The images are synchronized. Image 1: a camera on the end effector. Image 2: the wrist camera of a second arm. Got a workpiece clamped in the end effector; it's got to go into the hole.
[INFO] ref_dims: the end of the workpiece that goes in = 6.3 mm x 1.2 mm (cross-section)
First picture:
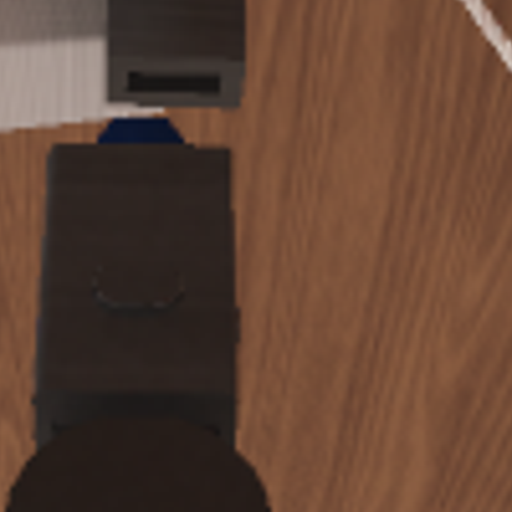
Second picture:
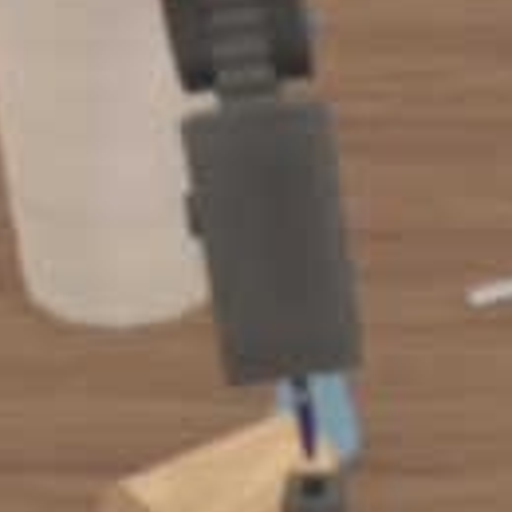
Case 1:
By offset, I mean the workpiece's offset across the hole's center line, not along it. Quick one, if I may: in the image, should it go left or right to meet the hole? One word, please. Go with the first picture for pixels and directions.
right
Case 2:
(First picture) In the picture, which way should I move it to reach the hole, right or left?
right
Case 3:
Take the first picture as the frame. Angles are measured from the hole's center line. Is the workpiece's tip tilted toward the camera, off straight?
No.
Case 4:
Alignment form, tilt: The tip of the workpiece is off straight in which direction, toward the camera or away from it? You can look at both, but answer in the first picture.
The tip is off straight by 8° away from the camera.
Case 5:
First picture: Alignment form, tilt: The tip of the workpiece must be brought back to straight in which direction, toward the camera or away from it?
The tip must be brought back 8° toward the camera.
